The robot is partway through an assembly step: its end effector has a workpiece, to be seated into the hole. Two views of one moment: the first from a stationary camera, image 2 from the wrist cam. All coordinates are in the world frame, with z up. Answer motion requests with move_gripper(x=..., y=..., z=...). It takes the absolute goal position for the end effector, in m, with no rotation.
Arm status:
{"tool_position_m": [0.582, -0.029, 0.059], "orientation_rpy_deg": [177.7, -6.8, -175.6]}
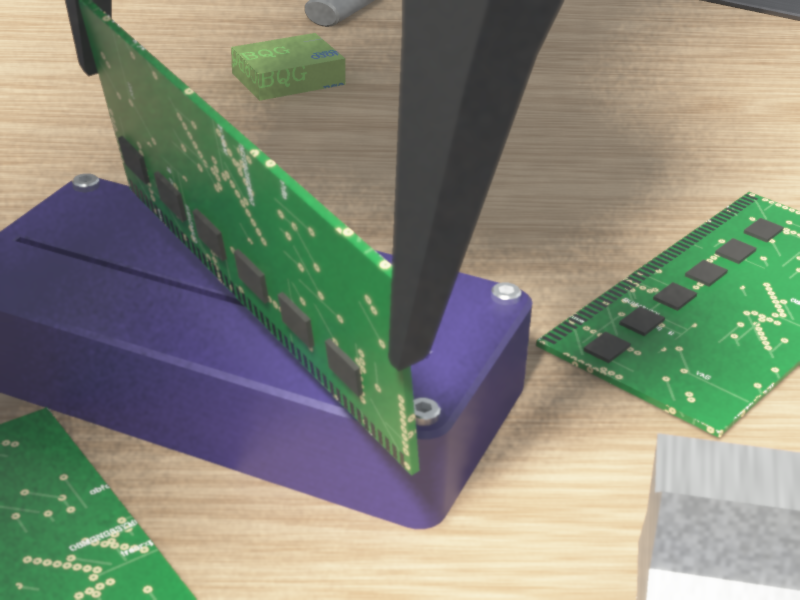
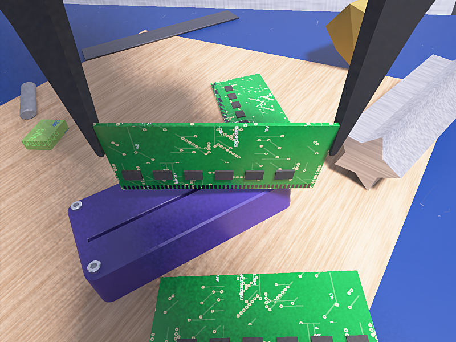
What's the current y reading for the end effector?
-0.029 m
